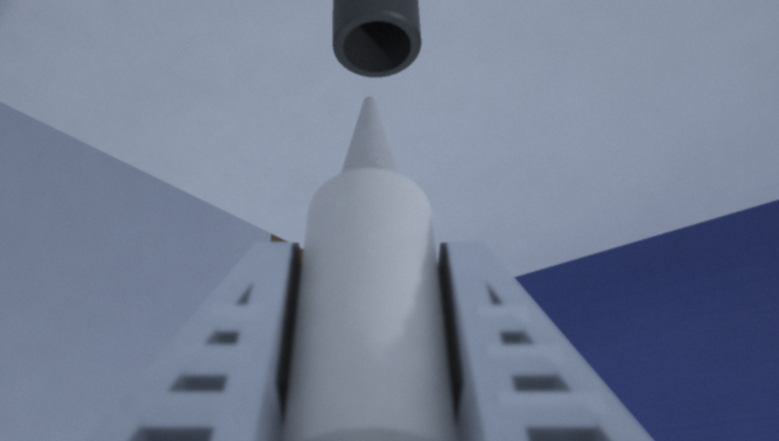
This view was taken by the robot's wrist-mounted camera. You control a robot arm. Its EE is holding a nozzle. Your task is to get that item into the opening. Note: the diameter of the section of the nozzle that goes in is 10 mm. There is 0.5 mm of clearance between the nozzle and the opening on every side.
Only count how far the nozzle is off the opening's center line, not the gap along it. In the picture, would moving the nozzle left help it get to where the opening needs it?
No
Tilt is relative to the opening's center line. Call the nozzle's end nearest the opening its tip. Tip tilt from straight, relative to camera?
20° away from the camera.
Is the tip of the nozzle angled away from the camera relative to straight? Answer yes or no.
yes
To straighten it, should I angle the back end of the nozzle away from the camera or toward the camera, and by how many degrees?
Away from the camera, 20 degrees
